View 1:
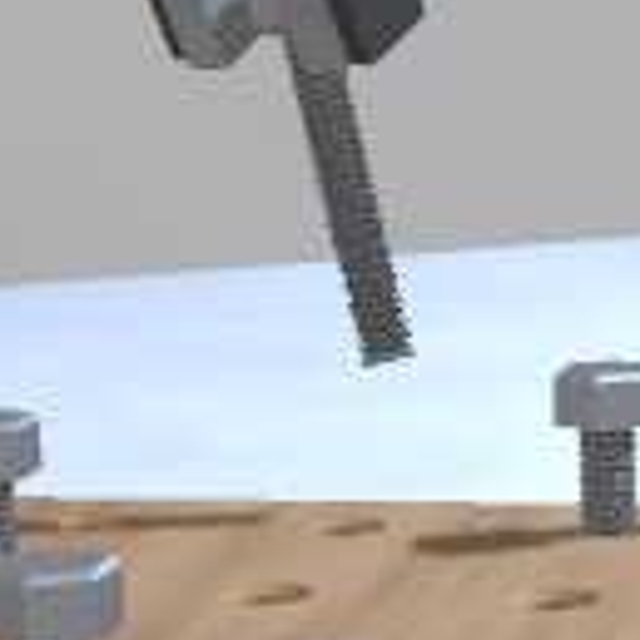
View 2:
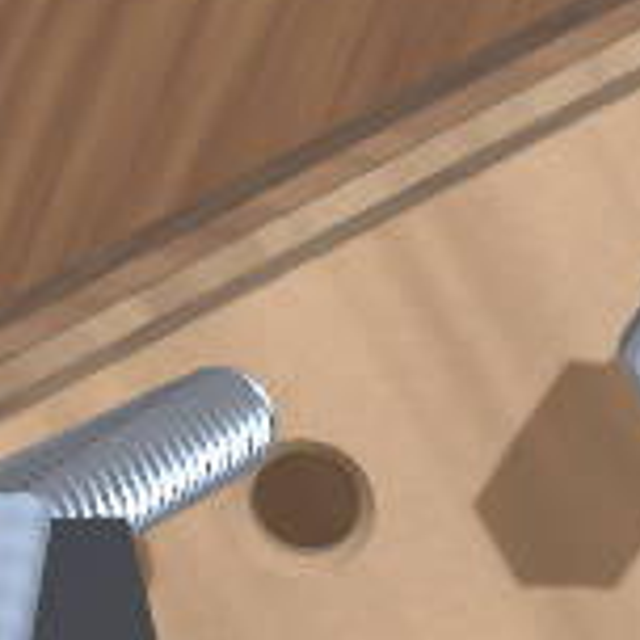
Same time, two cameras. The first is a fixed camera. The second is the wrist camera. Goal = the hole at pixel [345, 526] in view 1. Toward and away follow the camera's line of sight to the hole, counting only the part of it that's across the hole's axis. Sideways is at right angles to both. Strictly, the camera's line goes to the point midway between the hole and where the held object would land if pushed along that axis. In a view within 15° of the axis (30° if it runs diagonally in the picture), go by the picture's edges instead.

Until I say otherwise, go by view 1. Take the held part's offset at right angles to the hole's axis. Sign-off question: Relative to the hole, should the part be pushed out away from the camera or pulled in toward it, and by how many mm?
In toward the camera, 8.2 mm

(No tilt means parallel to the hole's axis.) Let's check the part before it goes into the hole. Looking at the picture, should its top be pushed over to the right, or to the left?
Right

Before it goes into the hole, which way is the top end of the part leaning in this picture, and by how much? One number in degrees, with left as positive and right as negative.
12°

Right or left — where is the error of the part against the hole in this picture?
Right

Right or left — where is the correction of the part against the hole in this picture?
Left

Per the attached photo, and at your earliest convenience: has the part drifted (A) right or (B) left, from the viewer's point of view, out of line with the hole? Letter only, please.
A

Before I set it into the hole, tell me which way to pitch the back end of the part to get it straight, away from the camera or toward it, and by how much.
Toward the camera by 13°
